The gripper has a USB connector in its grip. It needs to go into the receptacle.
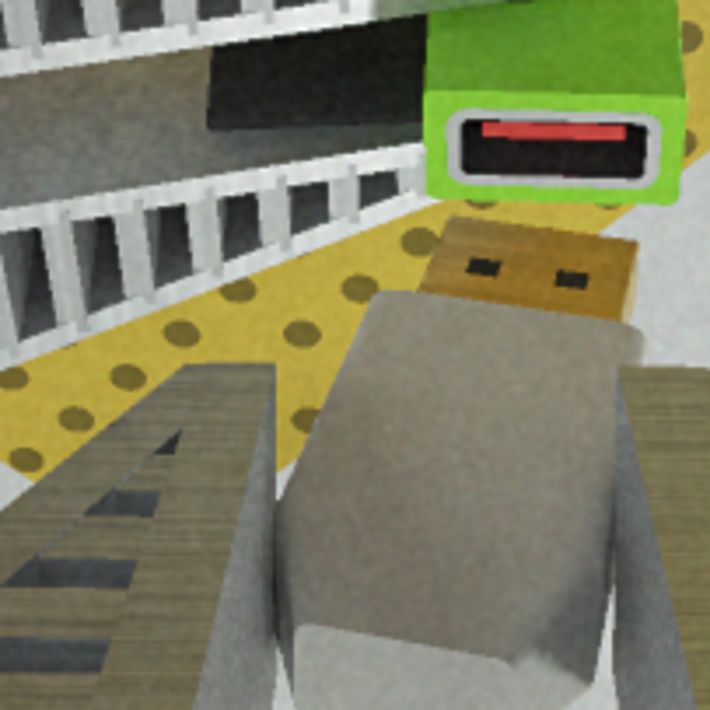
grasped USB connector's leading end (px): [542, 257]
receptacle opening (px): [553, 148]
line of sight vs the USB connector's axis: 32°
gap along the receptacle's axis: 13 mm
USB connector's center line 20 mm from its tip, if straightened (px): [543, 534]
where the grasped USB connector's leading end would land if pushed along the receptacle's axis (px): [541, 116]

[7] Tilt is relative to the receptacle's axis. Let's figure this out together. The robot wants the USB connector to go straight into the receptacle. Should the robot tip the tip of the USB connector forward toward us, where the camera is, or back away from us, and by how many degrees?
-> Forward toward us, 16 degrees.

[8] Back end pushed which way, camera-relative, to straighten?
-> Away from the camera.

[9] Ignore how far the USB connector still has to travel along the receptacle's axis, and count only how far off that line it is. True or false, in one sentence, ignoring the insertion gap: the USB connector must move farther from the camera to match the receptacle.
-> True, it must move farther from the camera.

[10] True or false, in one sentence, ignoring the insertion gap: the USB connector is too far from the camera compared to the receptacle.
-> False, it is not too far from the camera.

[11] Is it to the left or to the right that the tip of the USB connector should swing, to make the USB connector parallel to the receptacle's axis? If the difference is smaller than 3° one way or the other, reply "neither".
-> left

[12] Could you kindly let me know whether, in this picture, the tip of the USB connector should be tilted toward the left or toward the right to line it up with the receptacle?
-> The tip should be tilted toward the left.
